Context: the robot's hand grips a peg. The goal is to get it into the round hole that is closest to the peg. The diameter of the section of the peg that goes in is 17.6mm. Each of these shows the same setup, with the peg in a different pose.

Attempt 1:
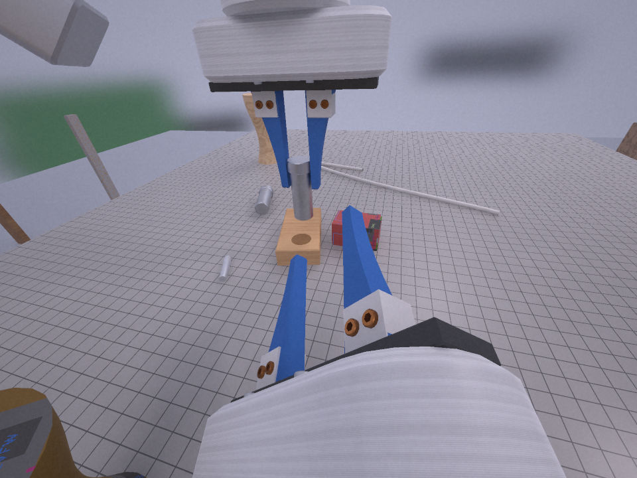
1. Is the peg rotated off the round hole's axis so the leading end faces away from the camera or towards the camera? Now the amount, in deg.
0°
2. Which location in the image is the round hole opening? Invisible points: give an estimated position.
[301, 239]
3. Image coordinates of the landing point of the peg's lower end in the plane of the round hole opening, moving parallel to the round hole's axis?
[305, 238]
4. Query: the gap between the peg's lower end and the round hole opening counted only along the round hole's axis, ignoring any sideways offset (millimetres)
25.0 mm

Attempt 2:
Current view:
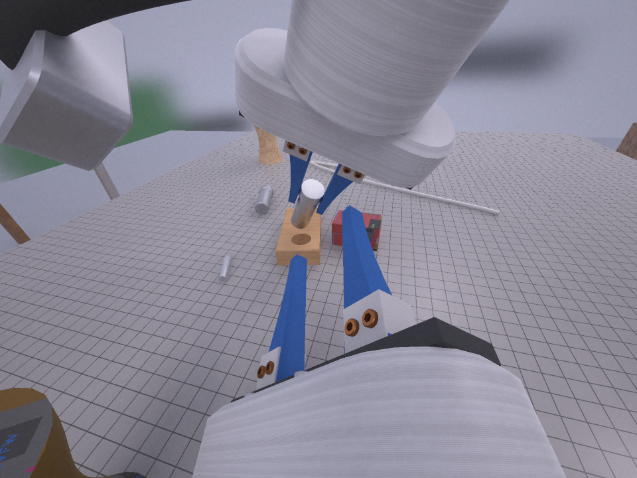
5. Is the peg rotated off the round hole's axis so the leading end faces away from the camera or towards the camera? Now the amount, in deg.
Away, 30°
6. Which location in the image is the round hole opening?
[301, 239]
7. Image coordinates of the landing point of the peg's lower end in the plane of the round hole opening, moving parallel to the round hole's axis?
[300, 233]
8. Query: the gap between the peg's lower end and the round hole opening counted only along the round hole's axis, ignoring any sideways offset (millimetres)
13.8 mm

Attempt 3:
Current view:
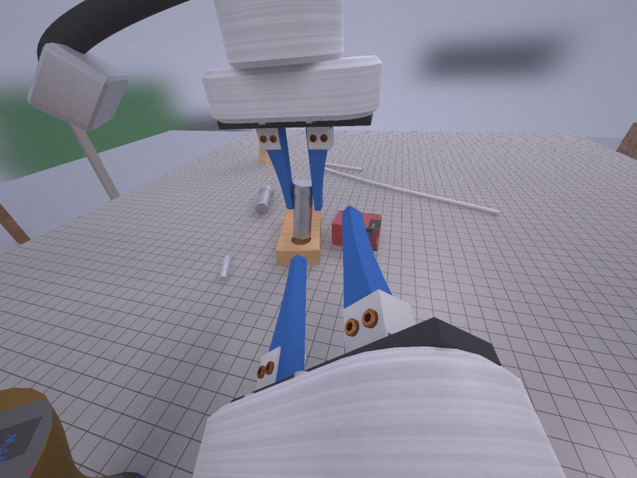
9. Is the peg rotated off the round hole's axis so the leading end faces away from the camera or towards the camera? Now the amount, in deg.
Towards, 5°
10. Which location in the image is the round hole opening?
[301, 239]
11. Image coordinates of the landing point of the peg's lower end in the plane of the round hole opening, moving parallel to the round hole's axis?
[302, 237]
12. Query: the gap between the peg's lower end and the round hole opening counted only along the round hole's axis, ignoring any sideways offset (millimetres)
2.4 mm

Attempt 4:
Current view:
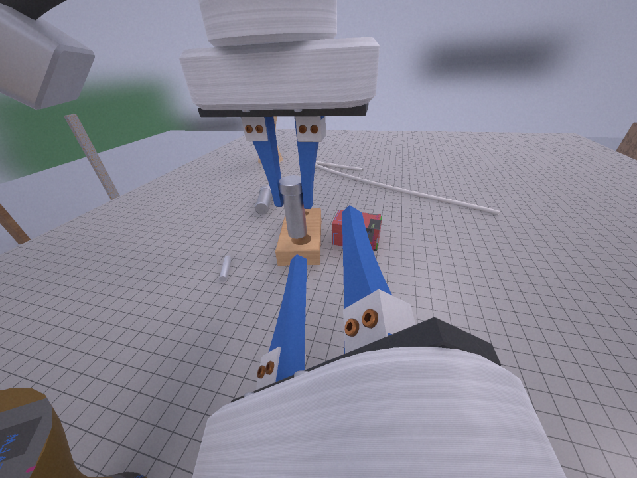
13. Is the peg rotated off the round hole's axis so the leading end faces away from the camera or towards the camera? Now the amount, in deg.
Away, 1°
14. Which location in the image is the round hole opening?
[301, 239]
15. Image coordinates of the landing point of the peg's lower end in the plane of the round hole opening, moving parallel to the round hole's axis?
[298, 243]
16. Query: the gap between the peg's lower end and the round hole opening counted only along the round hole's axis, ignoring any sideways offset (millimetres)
11.7 mm
